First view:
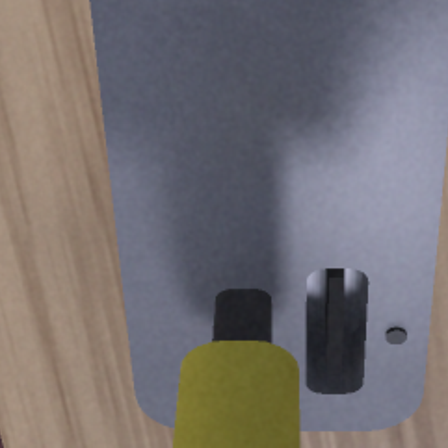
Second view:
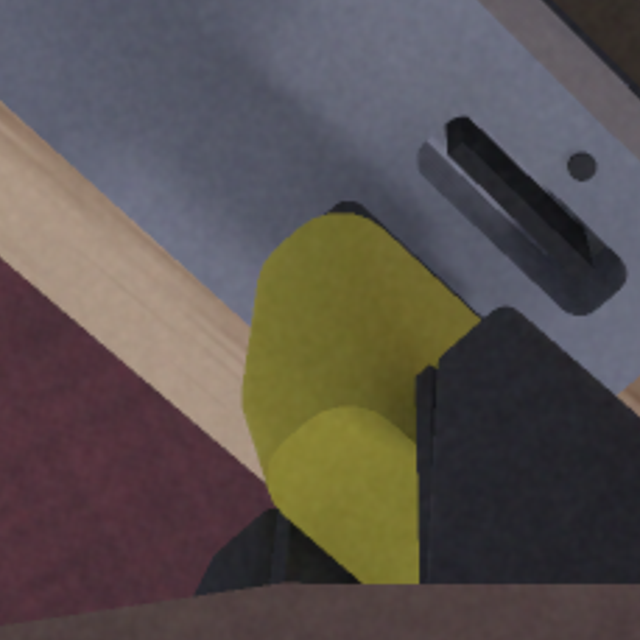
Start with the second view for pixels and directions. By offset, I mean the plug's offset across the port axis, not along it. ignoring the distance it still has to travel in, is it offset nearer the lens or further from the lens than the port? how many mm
further from the lens, 3.1 mm

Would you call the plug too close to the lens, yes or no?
No

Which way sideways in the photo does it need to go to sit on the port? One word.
right

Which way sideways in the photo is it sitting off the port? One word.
left

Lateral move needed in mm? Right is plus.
8.1 mm
